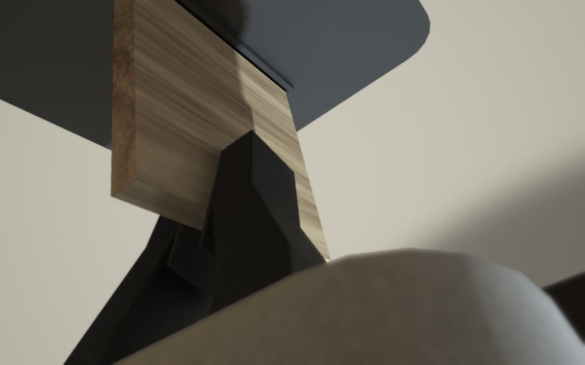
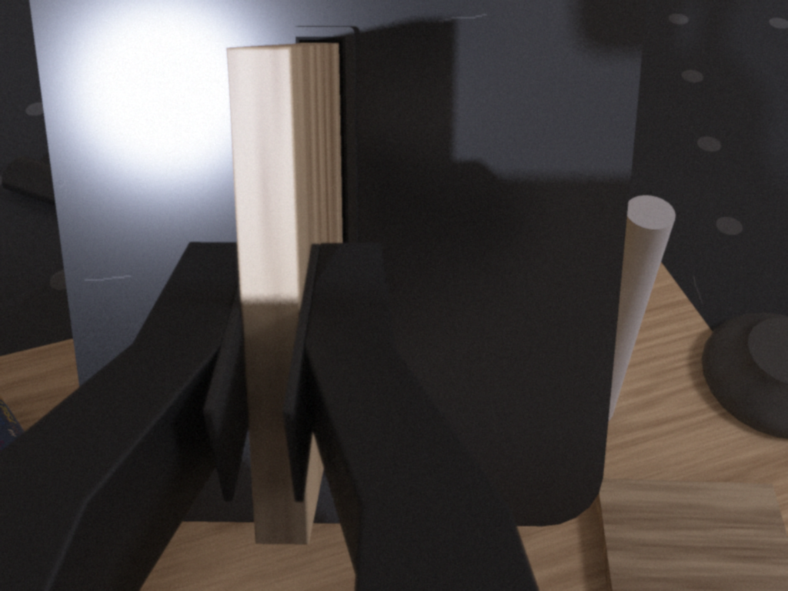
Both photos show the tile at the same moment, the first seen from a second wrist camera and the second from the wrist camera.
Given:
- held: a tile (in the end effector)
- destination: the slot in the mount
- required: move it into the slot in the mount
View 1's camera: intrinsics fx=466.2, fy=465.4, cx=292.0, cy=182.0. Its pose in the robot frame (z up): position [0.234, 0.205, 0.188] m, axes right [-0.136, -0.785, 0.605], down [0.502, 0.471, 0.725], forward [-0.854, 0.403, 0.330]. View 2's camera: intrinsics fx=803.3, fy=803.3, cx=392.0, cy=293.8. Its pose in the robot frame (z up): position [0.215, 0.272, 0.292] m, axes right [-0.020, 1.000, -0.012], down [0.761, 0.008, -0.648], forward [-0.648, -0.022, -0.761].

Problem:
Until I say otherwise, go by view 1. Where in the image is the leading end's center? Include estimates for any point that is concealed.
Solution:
(213, 46)
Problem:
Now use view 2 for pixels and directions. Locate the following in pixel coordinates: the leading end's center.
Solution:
(323, 210)
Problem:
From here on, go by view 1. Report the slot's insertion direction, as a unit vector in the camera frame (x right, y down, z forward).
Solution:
[-0.20, -0.81, 0.55]
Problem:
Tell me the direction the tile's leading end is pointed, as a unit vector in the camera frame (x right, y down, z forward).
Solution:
[-0.20, -0.81, 0.55]
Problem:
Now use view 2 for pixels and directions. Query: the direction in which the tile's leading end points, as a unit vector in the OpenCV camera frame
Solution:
[0.02, -0.30, 0.95]
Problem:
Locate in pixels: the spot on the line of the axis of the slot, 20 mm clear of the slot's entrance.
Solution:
(311, 235)
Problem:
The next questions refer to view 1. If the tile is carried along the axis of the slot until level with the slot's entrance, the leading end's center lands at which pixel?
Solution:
(213, 45)
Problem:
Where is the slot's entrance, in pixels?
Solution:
(213, 46)
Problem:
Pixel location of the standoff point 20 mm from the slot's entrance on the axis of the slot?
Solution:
(221, 97)
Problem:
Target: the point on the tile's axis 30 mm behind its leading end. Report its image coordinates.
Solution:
(226, 127)
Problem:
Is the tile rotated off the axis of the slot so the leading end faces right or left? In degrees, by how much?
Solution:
0°
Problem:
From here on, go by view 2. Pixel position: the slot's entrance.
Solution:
(324, 209)
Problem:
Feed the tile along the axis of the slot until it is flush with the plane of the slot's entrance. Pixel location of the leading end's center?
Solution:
(323, 210)
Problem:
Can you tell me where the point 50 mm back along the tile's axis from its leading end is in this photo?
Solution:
(284, 293)
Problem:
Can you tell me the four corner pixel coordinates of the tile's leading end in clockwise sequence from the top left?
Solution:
(300, 43), (338, 43), (344, 358), (310, 358)
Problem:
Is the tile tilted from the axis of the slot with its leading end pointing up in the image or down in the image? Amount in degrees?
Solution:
0°
